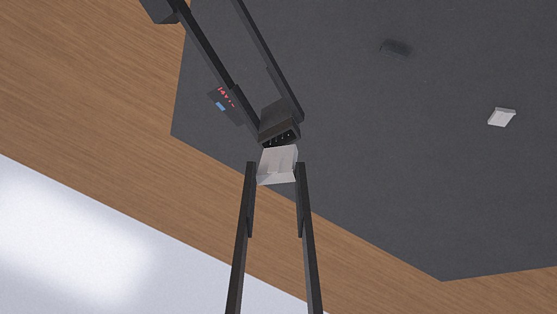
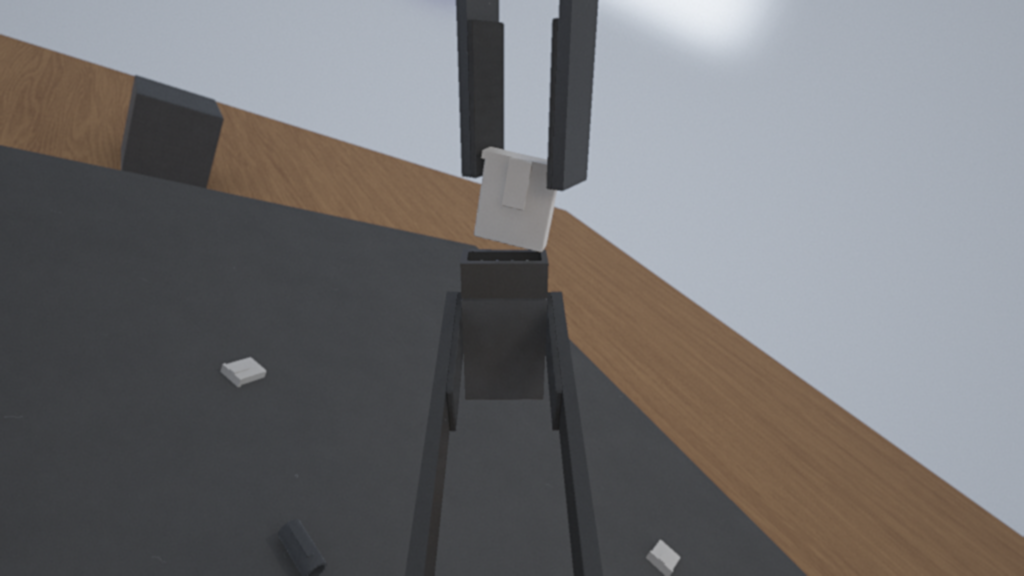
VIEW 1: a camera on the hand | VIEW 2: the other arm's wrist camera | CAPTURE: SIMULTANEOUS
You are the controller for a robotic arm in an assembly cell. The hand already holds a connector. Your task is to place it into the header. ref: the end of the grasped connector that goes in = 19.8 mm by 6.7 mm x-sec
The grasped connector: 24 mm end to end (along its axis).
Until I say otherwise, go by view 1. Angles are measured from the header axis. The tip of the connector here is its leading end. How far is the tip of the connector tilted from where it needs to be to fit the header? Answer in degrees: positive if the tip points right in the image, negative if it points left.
+7.8°

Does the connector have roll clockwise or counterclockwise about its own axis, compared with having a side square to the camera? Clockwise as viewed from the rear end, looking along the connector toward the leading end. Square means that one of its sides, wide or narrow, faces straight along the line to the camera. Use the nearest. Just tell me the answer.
Counterclockwise

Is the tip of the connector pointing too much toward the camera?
Yes

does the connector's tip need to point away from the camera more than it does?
yes

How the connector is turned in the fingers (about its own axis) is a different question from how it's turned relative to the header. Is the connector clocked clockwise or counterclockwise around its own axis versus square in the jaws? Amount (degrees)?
16.8 deg counterclockwise

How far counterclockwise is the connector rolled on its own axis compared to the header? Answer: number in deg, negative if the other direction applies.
-15.2

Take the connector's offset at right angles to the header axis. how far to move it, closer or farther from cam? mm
closer, 4.8 mm

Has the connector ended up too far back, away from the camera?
Yes
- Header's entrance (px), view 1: (279, 141)
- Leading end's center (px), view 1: (280, 150)
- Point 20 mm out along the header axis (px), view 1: (279, 161)
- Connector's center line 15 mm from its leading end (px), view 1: (277, 167)
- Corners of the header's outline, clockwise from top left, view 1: (261, 143), (291, 128), (297, 138), (267, 152)
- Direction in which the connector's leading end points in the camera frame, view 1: [0.13, -0.64, 0.76]
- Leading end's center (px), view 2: (510, 240)
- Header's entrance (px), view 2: (504, 256)
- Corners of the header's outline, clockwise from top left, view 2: (468, 251), (540, 251), (542, 261), (466, 260)
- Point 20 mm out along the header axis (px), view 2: (504, 184)
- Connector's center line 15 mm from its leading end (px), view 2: (519, 189)
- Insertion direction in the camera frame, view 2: [-0.01, 0.91, 0.41]
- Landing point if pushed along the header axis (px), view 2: (510, 250)
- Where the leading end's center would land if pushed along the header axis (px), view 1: (280, 147)

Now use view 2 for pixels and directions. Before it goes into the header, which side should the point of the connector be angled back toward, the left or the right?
It should be angled back toward the right.

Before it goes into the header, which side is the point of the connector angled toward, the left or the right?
It's angled toward the left.
